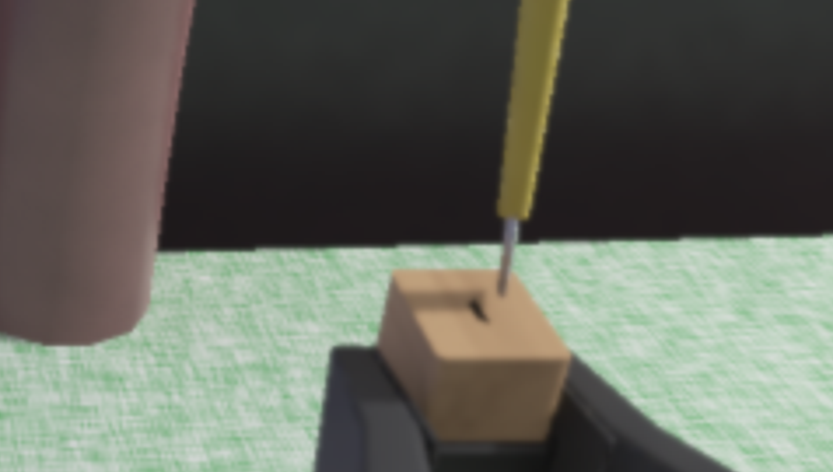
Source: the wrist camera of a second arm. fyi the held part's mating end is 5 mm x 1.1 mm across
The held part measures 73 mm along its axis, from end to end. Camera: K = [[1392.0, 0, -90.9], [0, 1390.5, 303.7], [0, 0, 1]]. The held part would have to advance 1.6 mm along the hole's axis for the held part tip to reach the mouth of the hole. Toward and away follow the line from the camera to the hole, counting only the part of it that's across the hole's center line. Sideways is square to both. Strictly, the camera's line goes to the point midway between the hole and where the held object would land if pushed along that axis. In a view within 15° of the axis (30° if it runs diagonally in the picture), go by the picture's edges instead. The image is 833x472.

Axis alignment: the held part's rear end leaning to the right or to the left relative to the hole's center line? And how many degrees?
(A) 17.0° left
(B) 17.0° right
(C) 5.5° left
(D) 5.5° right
C
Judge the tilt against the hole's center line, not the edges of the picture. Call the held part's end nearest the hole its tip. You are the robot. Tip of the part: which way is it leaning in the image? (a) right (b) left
a
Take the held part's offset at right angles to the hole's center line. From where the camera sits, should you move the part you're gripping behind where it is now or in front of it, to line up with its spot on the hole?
In front
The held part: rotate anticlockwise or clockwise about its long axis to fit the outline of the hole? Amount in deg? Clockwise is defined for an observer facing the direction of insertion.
Can't tell exactly from this view: somewhere between 17.0° anticlockwise and 53.0° anticlockwise. I'd look again from closer, or from another side.
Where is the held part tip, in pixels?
(502, 287)
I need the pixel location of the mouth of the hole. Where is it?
(477, 311)
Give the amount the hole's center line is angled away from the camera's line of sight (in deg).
59.6
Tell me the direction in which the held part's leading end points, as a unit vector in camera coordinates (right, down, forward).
[0.11, 0.84, 0.54]
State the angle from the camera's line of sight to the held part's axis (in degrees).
58.2
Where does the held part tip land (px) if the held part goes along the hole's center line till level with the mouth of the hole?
(499, 299)
